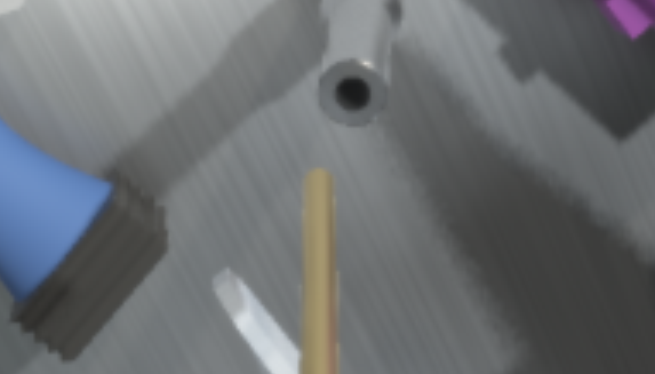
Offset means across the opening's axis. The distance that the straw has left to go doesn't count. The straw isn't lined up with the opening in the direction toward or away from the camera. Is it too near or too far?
Too far
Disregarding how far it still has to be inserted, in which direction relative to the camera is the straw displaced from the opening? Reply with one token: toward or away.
away
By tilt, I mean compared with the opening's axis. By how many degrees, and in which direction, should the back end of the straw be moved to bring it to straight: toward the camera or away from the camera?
1.9°, away from the camera
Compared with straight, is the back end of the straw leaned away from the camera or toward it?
Toward the camera
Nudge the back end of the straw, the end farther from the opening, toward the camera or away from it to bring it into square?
Away from it
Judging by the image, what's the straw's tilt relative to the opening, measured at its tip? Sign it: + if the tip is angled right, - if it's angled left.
-2.9°
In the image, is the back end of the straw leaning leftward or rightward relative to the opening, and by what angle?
Rightward, 2.9°
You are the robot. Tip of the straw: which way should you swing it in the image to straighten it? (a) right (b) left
a
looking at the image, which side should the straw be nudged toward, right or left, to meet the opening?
right
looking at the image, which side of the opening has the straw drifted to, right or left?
left
